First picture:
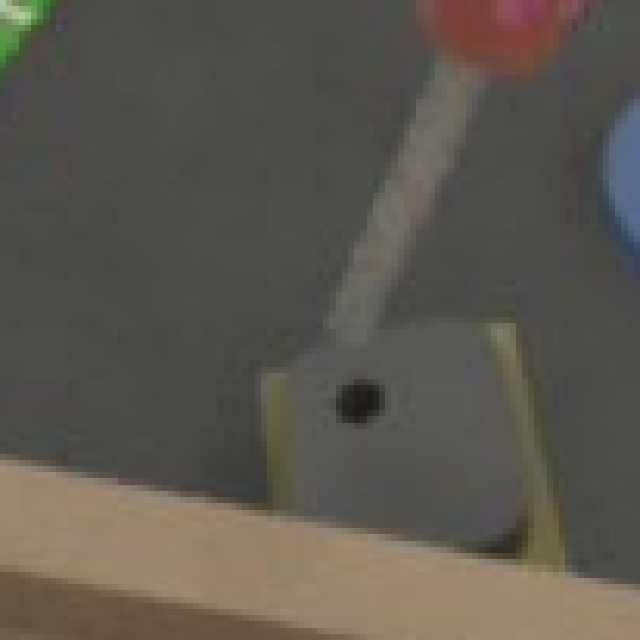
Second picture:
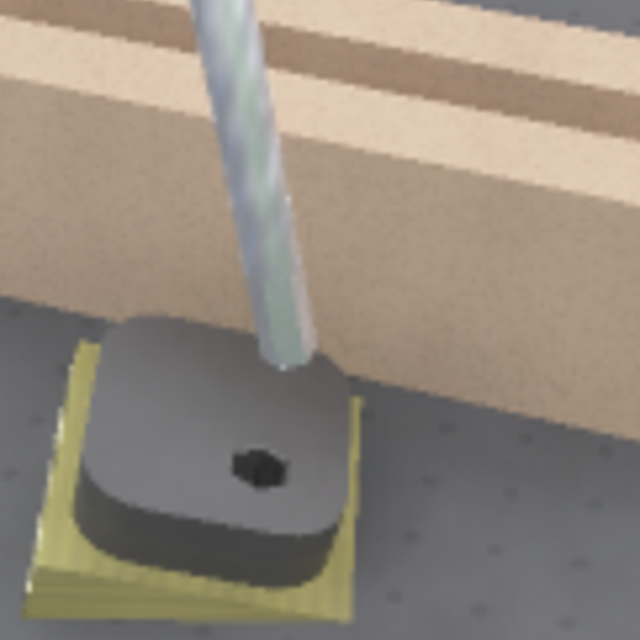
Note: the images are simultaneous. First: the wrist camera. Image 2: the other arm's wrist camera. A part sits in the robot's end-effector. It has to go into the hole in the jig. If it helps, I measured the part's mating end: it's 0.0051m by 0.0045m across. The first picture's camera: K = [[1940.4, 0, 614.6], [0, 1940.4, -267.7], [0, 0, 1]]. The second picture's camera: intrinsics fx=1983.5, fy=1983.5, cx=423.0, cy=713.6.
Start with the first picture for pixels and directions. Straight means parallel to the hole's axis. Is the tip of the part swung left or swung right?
It's swung left.

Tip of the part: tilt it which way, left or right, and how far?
20° to the right

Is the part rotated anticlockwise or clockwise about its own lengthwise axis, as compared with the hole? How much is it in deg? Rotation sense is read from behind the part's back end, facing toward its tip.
Hard to tell from this view: probably between 26° clockwise and 9° anticlockwise. I'd look again from closer, or from another side.
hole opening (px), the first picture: [359, 401]
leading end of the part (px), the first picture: [348, 329]
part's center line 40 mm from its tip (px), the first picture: [457, 85]
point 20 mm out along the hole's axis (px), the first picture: [343, 298]
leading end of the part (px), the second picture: [289, 354]
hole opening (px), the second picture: [260, 467]
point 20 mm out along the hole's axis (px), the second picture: [302, 307]
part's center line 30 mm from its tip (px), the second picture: [232, 60]
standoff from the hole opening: 14.3 mm
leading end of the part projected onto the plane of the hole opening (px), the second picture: [260, 466]
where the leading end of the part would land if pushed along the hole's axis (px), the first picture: [359, 402]
